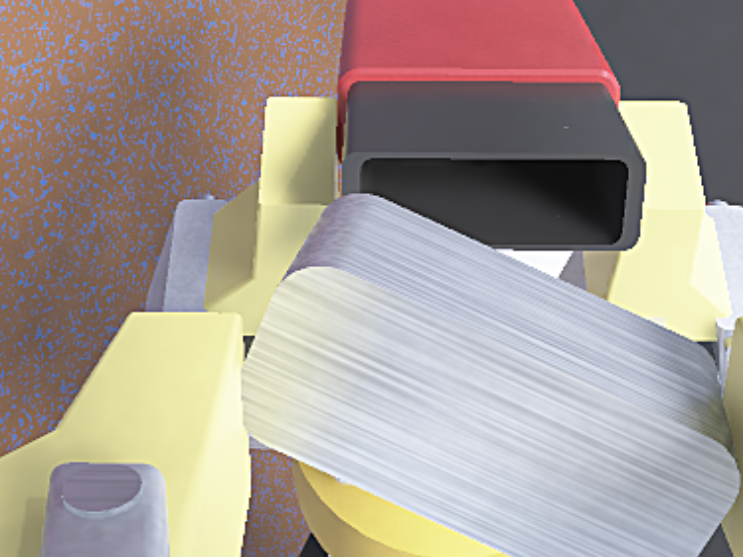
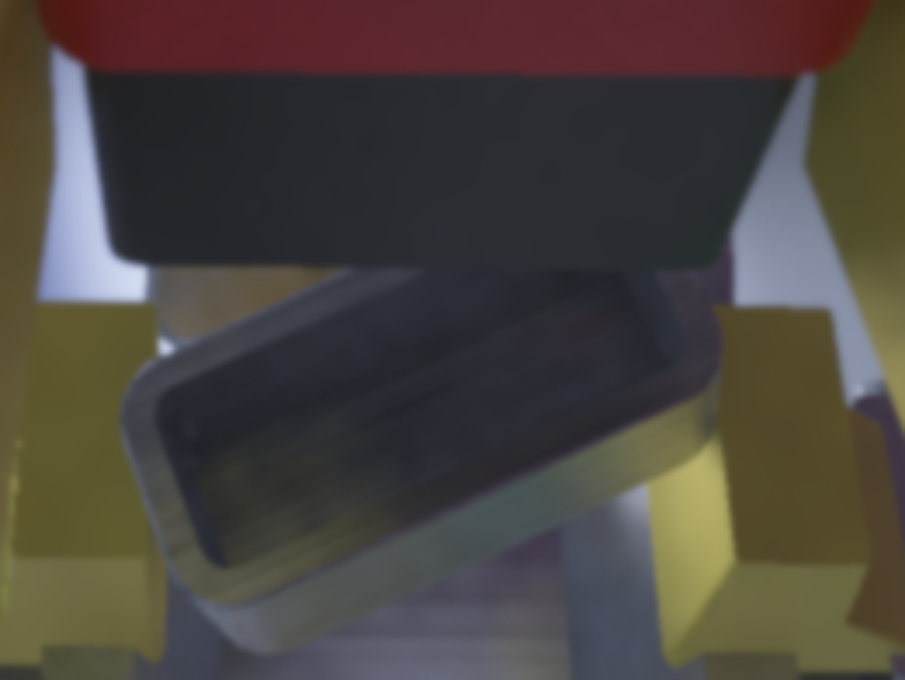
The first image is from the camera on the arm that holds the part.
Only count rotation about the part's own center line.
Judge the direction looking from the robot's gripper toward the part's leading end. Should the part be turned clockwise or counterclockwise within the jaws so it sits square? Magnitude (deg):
Counterclockwise, 23°

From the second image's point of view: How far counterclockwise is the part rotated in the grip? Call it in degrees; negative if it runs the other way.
23
